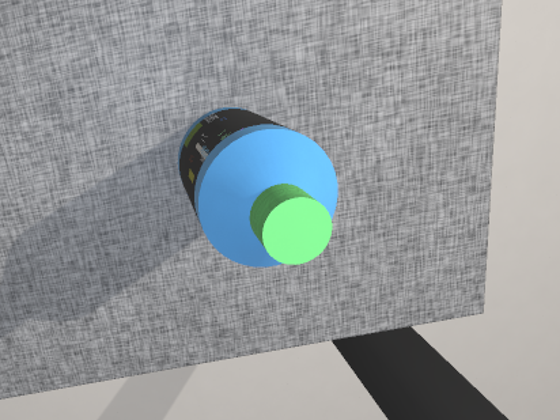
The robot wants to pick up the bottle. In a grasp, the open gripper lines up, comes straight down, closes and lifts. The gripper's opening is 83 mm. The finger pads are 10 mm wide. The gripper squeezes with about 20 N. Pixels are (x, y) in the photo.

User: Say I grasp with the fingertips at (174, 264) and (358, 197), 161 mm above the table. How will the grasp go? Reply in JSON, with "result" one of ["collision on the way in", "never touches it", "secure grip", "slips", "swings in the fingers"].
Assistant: {"result": "secure grip"}
